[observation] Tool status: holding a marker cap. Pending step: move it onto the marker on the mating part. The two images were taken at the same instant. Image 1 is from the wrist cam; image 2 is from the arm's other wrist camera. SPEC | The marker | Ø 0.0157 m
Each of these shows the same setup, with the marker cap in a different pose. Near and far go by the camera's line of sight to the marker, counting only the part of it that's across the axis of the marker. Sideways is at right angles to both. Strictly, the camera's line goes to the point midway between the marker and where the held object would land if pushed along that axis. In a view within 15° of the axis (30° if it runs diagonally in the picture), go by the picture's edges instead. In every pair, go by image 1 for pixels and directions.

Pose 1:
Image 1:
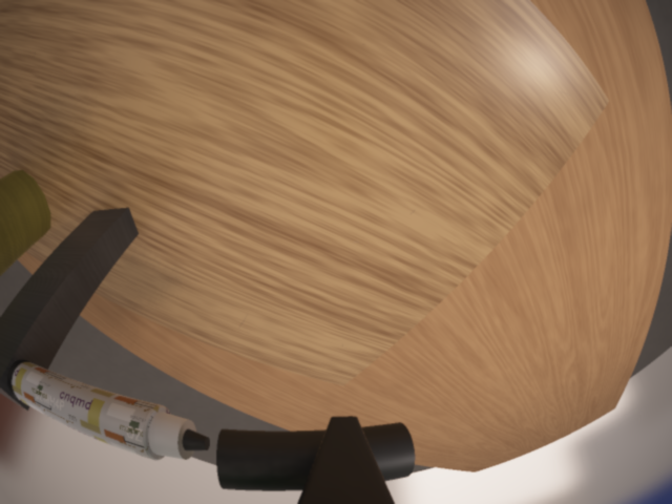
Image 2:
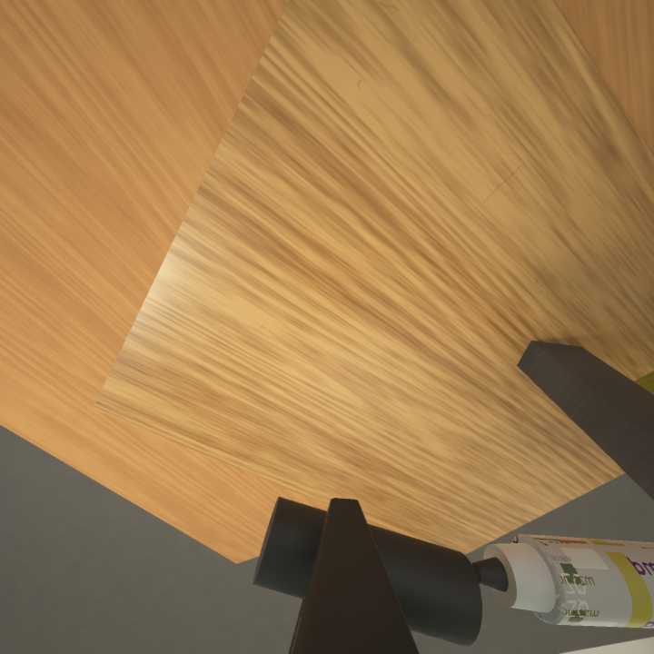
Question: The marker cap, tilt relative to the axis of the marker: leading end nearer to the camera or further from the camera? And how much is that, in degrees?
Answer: 10° nearer
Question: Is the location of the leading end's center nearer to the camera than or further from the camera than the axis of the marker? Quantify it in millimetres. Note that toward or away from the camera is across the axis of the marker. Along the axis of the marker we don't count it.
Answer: 2.6 mm nearer
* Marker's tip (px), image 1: (207, 443)
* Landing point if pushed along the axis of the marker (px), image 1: (202, 455)

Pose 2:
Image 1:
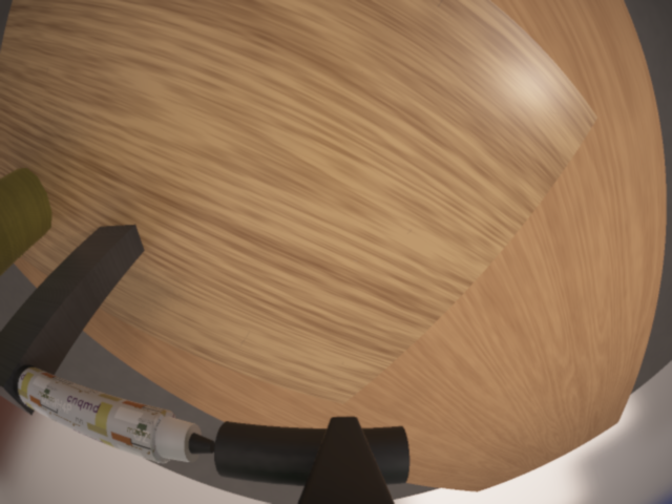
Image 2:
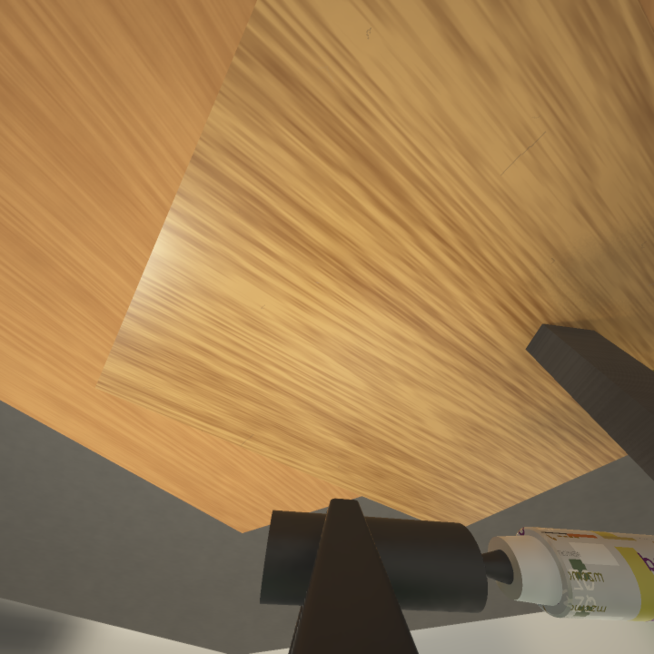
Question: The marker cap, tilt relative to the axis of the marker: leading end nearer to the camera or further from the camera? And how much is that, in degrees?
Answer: 0°
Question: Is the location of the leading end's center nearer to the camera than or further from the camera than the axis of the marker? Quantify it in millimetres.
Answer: 0.0 mm
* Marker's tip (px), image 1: (212, 446)
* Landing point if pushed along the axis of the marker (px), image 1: (212, 446)

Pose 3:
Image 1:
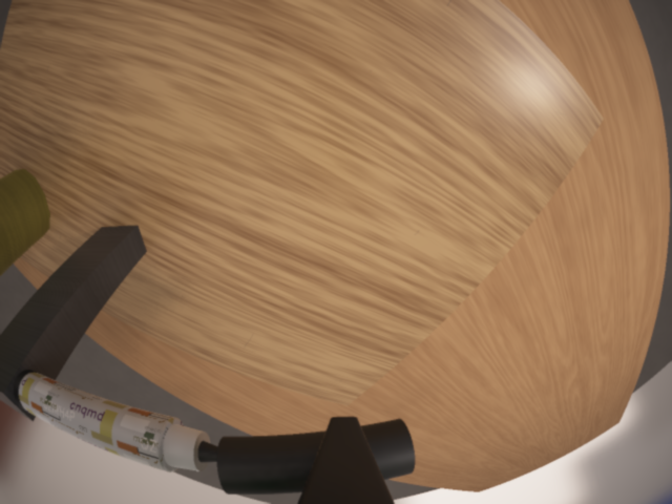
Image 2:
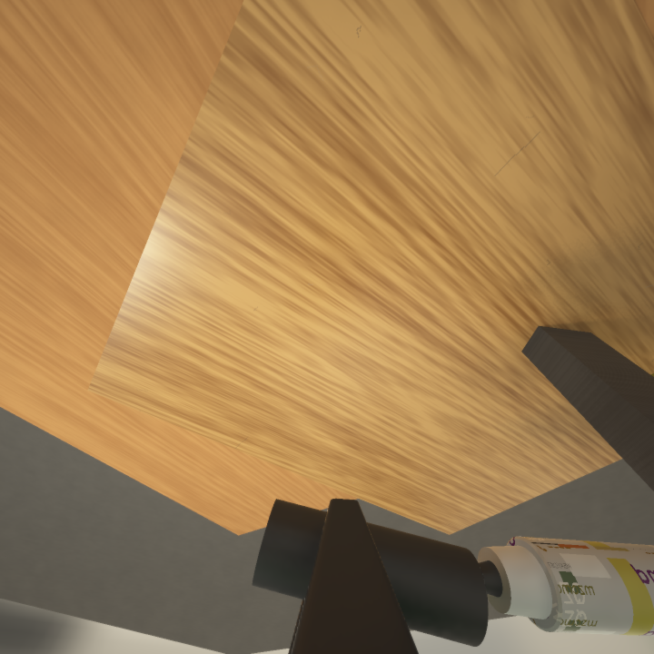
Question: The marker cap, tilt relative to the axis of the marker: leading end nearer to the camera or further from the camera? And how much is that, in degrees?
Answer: 4° nearer
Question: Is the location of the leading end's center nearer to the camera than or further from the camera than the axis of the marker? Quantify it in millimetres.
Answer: 1.0 mm nearer
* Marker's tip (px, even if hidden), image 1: (222, 455)
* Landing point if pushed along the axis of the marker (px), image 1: (220, 464)
